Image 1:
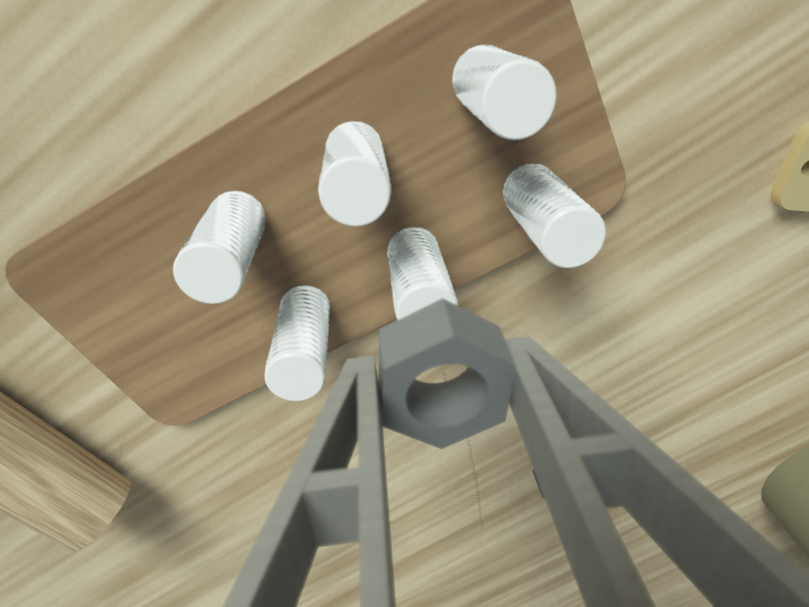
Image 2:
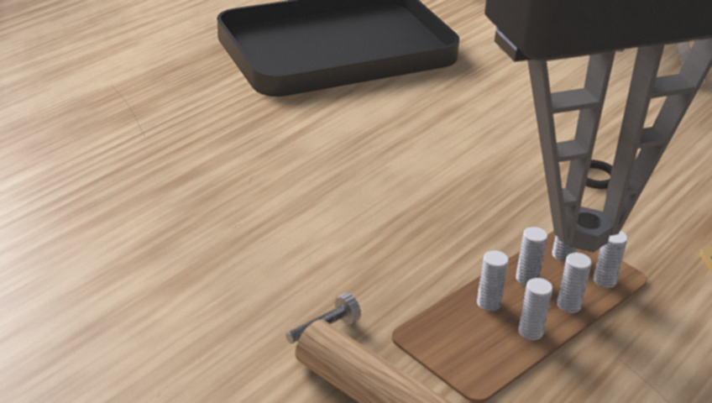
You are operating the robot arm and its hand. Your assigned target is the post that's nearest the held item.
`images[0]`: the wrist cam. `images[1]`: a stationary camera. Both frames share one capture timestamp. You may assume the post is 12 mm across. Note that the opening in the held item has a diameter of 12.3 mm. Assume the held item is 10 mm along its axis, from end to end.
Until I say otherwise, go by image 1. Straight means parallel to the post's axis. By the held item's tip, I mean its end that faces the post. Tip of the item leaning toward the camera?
Yes
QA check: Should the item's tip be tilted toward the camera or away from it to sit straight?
The tip should be tilted 3° away from the camera.
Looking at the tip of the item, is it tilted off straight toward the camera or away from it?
Toward
